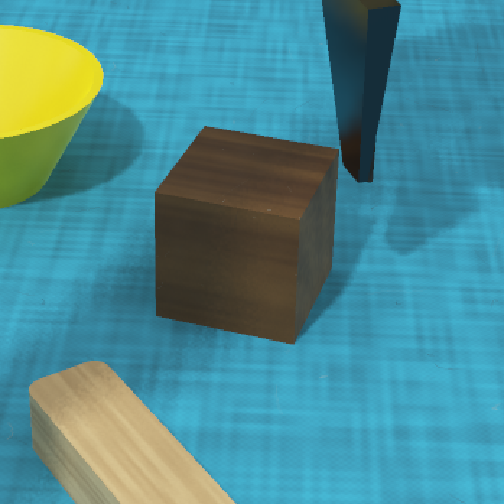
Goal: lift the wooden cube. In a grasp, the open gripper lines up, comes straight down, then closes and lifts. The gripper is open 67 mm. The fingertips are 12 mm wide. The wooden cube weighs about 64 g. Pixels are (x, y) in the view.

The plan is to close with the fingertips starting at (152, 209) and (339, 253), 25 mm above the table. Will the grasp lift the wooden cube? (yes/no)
yes
